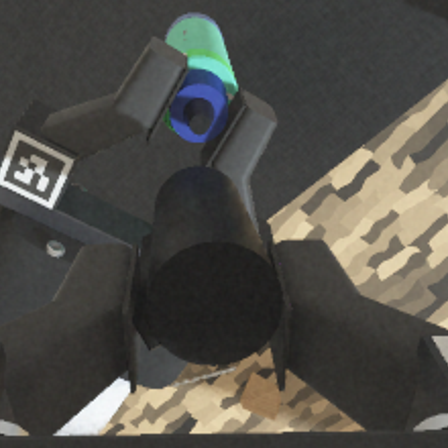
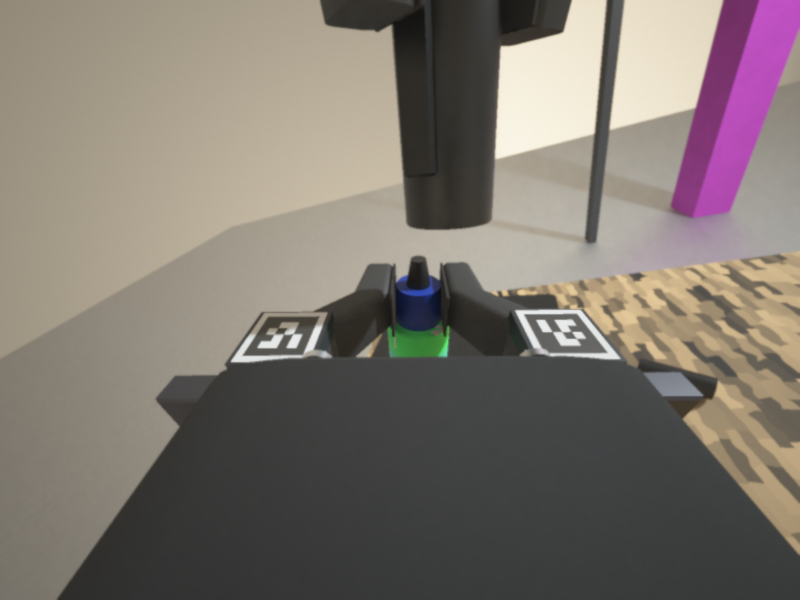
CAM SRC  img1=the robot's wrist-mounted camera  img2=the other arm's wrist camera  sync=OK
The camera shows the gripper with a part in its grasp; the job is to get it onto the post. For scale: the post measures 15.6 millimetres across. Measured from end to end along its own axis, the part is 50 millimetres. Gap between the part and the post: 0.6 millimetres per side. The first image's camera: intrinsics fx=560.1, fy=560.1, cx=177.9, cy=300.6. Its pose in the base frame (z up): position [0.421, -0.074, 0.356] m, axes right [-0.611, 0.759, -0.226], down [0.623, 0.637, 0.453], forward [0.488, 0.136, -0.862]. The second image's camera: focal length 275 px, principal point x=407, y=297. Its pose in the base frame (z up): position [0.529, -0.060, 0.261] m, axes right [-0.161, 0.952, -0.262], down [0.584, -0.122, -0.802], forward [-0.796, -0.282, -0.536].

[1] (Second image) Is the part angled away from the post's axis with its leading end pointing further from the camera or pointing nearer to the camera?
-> nearer
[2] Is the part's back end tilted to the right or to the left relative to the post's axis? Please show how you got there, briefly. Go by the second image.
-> Leading end at x=448, y=221
30 mm back along its center line: x=446, y=55
If it were straight, that would be at x=459, y=47
The difference has a component of 11.8 px to the left
At about 5.7 px/mm, that's 11.8 / 5.7 = 2.1 mm
Its back end leans asin(2.1 / 30) = 4° that way, so its leading end points to the right
=> left
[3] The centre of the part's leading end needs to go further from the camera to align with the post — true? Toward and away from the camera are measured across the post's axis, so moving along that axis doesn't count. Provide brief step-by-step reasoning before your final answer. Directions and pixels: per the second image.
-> The second image: leading end at x=448, y=221, post at x=418, y=258
The first image: leading end at x=198, y=209, post at x=199, y=124
Let g be the gap along the axis, d the offset away from the second image's camera, and s the offset to the right in the second image
s ≈ 7.4 mm
In the second image it looks 8.4 mm out along the axis: 0.9 g + 0.43 d - 0.02 s = 8.4
In the first image it looks 17.8 mm out along the axis: 0.29 g - 0.75 d + 0.6 s = 17.8
Solving: g = 15.2 mm, d = -11.9 mm
=> yes
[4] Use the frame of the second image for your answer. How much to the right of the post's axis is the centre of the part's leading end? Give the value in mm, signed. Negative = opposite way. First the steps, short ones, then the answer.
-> Leading end at x=448, y=221, post at x=418, y=258
Gap along the axis ≈ 15.1 mm
Pushed straight on, it lands at x=444, y=279
Its miss has a component of 26.7 px to the right
Scale that way ≈ 3.59 px/mm
Offset = 26.7 / 3.59 = 7.4 mm
=> 7.4
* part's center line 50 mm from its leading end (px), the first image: x=214, y=306
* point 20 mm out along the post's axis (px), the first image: x=201, y=155
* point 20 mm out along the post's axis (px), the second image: x=418, y=188
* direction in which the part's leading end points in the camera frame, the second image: [0.08, 0.91, 0.41]
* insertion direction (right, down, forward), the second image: [0.02, 0.84, 0.55]
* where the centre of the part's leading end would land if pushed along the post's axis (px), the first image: x=196, y=183
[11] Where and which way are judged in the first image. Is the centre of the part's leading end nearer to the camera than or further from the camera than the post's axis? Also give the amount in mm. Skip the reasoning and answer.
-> further, 14.1 mm
